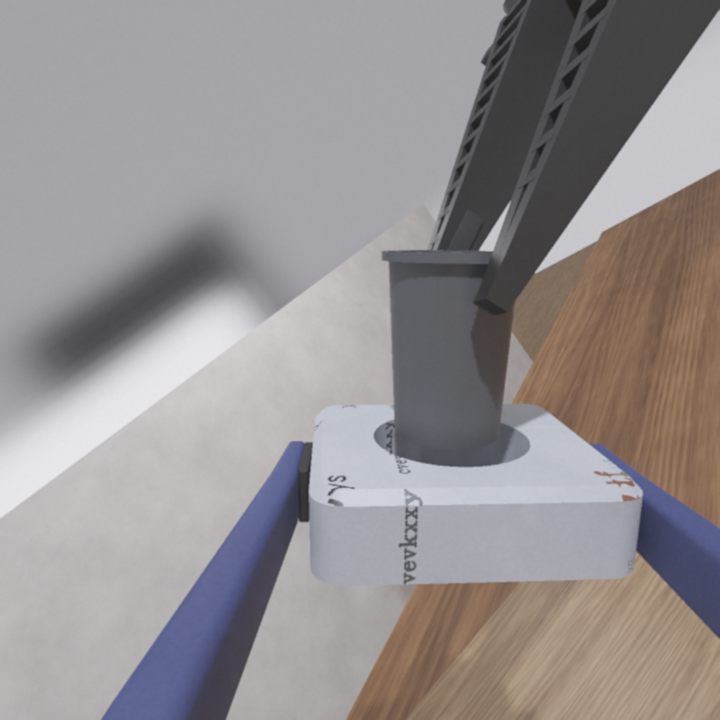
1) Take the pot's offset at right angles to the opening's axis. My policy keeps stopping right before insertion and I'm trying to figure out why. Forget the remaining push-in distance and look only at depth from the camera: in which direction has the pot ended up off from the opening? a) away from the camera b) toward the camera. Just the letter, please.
a

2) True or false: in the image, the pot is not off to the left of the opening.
False
